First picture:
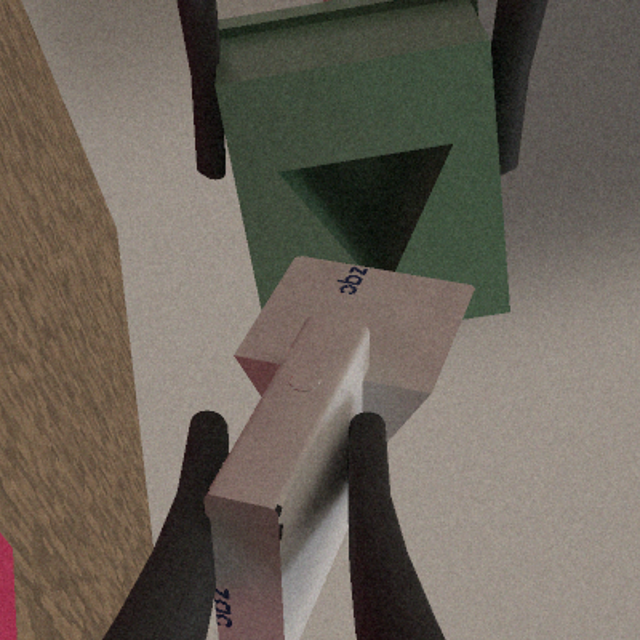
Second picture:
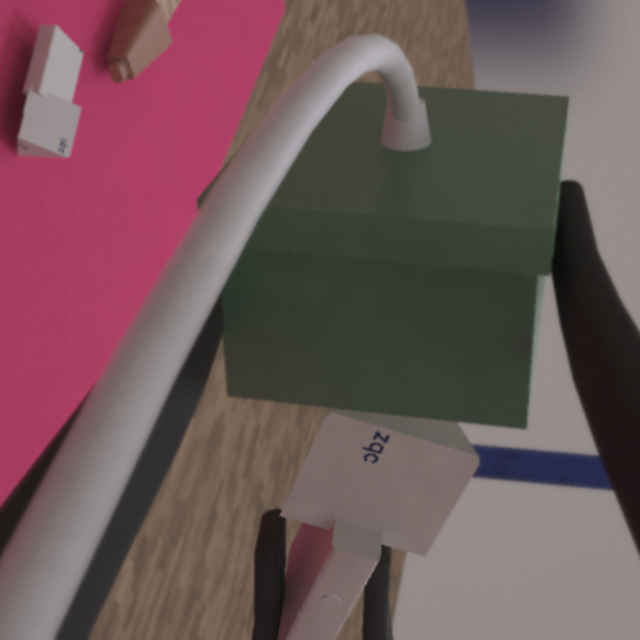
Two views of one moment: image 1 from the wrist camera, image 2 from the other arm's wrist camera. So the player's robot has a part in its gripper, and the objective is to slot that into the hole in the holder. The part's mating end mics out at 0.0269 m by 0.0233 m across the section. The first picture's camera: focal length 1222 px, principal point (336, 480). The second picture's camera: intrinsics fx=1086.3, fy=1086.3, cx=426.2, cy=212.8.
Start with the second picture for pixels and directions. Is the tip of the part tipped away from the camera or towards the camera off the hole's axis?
towards
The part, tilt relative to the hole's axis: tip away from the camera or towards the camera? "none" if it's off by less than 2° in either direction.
towards
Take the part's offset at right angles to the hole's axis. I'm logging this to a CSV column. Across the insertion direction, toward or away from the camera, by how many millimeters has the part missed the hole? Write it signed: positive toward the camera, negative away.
-8
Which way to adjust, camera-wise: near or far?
Near.
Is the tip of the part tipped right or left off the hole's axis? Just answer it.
right
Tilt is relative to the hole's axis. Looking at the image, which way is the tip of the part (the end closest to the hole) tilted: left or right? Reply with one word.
right
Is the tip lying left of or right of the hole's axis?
right
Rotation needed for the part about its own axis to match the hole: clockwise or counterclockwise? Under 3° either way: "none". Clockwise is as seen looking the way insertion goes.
counterclockwise
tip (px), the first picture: (384, 312)
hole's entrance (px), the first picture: (371, 205)
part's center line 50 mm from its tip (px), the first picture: (270, 542)
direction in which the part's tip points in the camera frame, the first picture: [0.30, -0.65, 0.70]
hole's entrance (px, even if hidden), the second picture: (403, 326)
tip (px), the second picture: (407, 403)
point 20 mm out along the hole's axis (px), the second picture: (402, 432)
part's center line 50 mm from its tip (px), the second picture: (315, 582)
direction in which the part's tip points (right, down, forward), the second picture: [0.36, -0.78, -0.51]
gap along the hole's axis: 20 mm
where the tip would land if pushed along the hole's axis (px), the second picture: (408, 298)
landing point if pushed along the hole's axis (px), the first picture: (374, 254)
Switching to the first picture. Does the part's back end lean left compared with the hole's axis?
yes
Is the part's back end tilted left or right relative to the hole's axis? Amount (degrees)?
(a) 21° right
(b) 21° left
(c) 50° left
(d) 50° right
b
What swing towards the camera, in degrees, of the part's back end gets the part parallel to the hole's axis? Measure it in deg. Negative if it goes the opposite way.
4
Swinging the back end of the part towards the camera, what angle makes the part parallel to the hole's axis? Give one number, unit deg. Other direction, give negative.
4
